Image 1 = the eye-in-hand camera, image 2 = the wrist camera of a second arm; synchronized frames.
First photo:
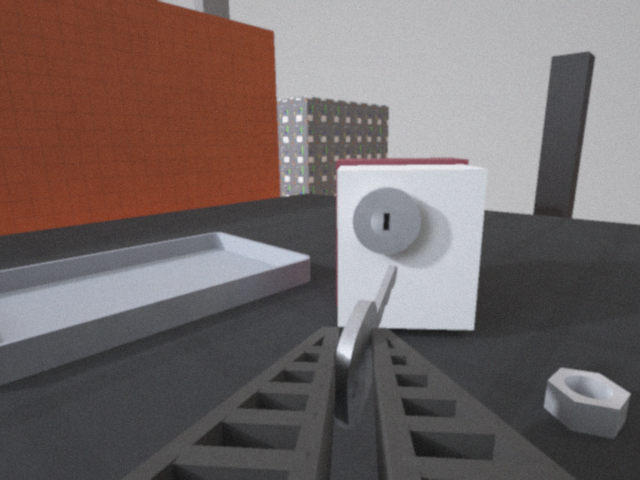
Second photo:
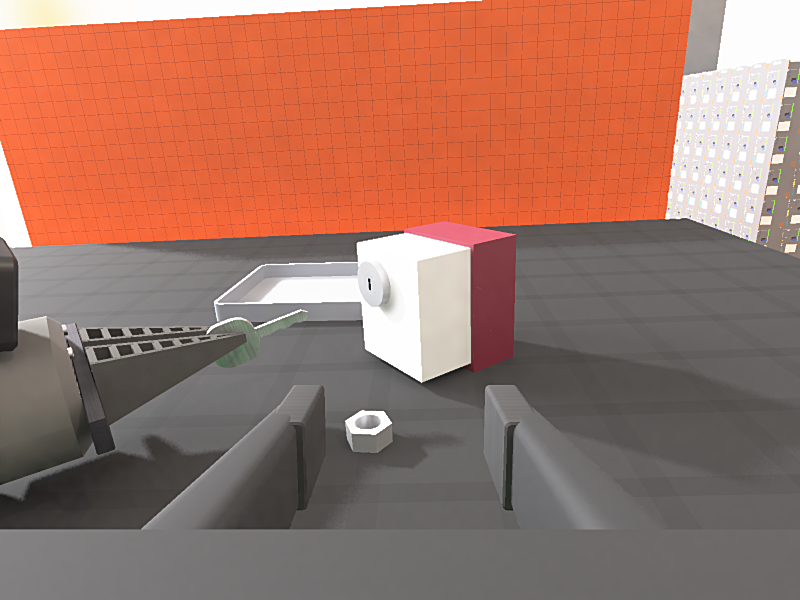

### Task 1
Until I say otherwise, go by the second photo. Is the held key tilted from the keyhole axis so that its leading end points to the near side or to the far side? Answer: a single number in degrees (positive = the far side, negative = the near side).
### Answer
-20
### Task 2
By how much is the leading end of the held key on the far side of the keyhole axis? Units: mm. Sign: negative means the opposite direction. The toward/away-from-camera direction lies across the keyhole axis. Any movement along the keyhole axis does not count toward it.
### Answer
3
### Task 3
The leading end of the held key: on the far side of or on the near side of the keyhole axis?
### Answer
far side
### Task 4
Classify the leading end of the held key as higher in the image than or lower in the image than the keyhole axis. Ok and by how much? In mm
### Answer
7 mm lower
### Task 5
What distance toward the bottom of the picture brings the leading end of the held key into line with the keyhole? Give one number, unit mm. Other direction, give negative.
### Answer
-7
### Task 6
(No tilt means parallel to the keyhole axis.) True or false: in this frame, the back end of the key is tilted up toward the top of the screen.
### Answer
False
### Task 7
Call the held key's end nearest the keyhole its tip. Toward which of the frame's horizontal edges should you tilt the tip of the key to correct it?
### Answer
Toward the bottom edge
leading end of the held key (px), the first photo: (394, 269)
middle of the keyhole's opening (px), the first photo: (386, 221)
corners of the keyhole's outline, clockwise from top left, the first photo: (383, 213), (389, 213), (389, 230), (383, 230)
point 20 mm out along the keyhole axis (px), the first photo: (390, 232)
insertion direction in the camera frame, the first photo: [0.08, -0.25, 0.97]
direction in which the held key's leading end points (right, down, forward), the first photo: [0.35, -0.45, 0.82]
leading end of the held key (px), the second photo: (308, 313)
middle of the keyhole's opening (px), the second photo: (369, 284)
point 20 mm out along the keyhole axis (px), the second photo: (338, 292)
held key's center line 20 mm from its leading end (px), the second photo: (272, 327)
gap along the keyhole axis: 39 mm
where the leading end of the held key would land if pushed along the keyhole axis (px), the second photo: (370, 296)
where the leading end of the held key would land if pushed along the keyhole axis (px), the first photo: (385, 240)
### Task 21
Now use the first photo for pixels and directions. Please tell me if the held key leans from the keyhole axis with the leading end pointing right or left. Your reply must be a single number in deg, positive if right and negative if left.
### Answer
16
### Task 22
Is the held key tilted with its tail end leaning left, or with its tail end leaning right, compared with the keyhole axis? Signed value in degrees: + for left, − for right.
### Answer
16
